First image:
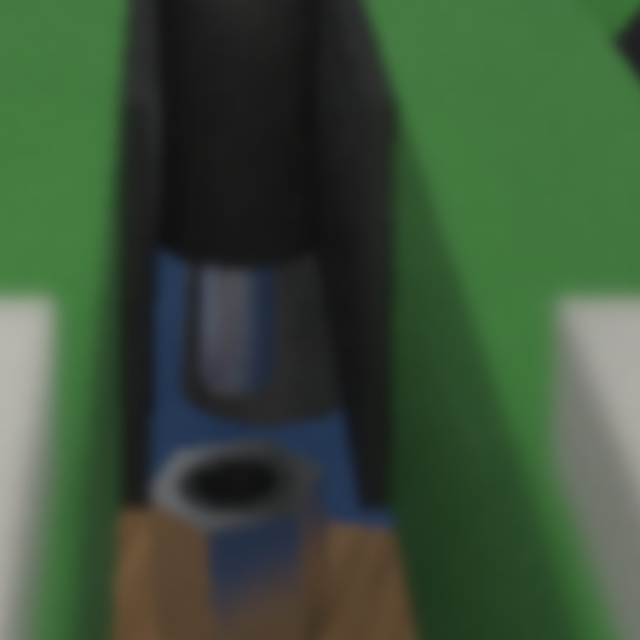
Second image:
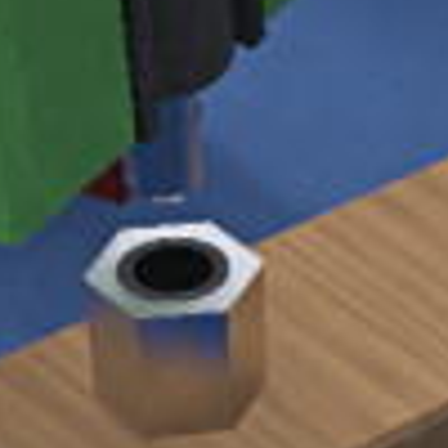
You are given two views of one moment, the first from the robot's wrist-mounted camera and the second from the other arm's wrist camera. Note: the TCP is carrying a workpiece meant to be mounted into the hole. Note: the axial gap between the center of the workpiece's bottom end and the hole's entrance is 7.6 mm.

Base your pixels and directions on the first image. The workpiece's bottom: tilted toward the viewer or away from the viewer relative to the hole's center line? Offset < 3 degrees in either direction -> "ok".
ok
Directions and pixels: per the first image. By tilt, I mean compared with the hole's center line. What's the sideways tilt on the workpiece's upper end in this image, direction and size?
Right, 4°
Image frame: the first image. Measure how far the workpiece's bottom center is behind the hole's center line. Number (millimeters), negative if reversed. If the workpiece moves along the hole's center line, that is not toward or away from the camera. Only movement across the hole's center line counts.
0
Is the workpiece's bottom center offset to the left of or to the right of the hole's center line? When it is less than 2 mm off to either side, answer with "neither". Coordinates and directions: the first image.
neither
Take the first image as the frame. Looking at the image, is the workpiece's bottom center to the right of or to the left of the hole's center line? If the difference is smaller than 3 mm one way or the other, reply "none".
none
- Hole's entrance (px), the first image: [235, 482]
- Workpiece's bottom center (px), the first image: [236, 383]
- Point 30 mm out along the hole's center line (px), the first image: [207, 90]
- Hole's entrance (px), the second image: [173, 269]
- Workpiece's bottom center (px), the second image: [165, 185]
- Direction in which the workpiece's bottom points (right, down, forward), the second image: [0.01, 0.68, 0.73]
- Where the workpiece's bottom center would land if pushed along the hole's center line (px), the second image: [171, 274]
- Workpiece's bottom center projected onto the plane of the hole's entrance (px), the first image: [242, 480]
